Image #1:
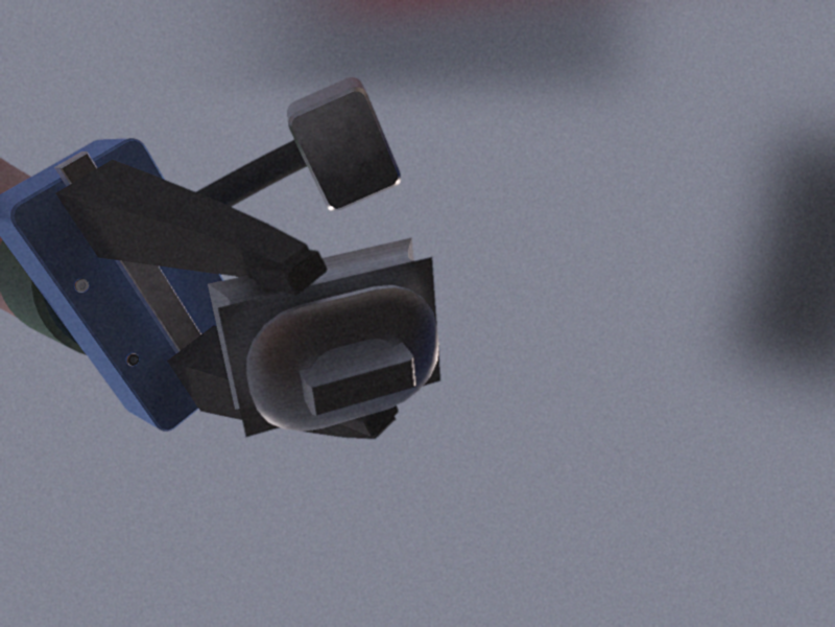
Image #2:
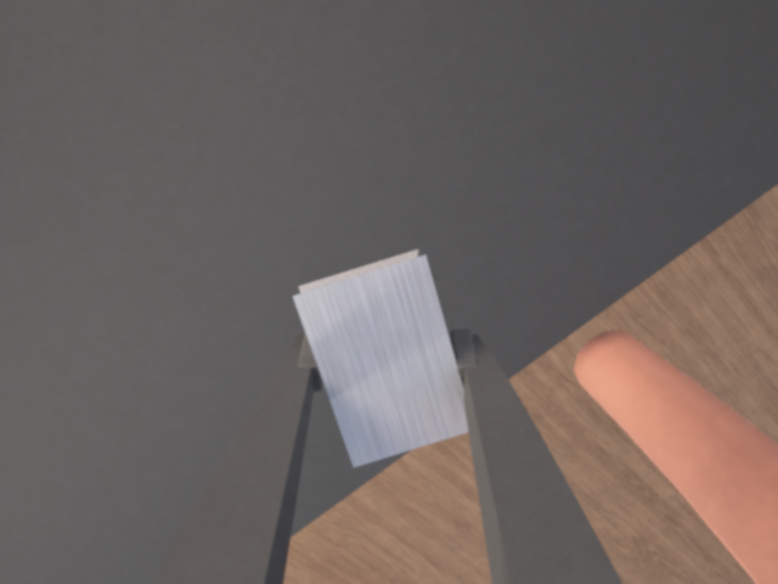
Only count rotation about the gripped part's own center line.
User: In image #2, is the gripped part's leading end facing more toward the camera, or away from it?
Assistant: Away
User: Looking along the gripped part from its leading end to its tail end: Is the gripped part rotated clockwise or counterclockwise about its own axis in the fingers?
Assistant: Clockwise
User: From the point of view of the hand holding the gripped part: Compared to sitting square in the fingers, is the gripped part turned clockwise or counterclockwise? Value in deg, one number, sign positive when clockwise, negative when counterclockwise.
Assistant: -17
